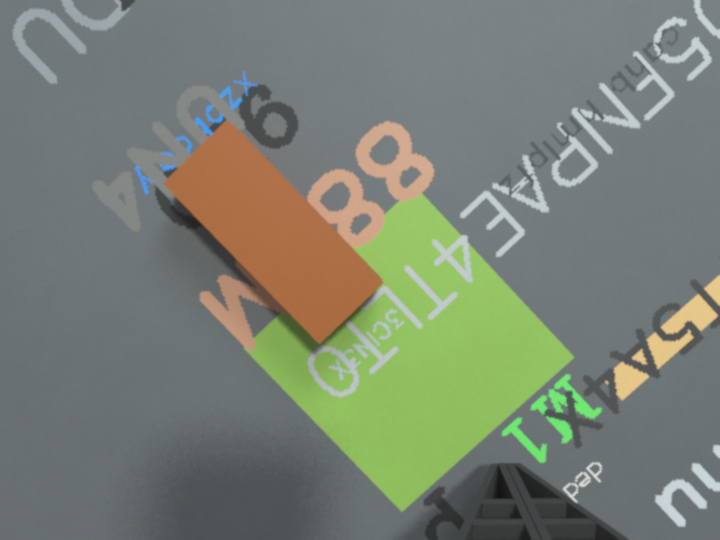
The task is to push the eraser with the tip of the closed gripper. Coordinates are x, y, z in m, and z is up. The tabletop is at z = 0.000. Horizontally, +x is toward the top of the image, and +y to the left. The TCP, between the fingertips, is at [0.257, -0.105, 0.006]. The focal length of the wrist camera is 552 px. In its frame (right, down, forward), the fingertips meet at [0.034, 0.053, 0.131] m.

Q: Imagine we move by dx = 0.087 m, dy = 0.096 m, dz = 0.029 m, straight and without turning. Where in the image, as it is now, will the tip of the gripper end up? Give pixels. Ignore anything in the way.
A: [5, 89]

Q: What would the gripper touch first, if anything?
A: Nothing
